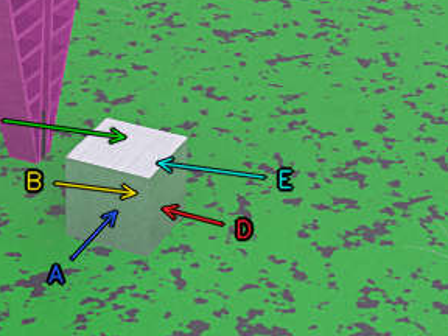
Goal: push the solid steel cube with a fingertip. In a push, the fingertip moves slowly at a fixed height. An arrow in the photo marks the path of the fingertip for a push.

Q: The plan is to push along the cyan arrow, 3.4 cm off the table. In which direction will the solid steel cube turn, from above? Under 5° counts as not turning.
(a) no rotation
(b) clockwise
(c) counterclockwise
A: a
